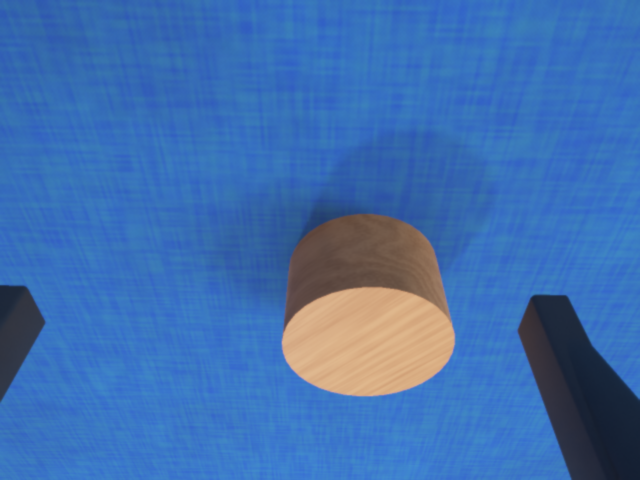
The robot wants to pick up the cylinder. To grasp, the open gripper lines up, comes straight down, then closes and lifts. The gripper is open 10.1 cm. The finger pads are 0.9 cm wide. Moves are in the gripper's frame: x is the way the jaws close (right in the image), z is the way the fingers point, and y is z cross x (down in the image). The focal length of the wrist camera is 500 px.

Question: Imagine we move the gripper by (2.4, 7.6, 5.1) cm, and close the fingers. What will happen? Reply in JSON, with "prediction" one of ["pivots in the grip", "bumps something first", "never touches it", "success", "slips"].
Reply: {"prediction": "slips"}

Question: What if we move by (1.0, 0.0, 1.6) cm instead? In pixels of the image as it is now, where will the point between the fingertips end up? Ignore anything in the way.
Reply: (330, 258)

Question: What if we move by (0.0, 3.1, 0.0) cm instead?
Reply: (285, 392)

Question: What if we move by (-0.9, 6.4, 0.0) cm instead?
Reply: (258, 456)

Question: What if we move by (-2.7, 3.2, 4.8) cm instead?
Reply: (213, 264)

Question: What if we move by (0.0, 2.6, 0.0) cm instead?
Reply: (284, 381)

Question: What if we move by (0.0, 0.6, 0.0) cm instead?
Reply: (280, 328)

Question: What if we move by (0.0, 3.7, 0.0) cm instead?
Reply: (286, 406)
